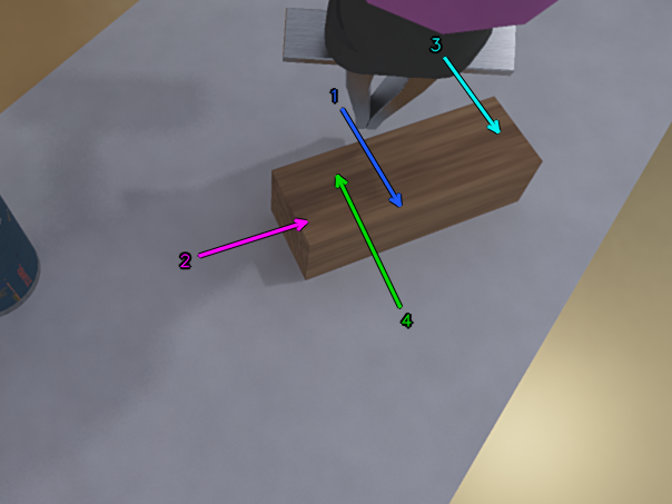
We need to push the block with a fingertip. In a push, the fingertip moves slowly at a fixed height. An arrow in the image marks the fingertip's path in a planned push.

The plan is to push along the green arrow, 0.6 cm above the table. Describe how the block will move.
It slides, and turns clockwise by about 40° (seen from above).
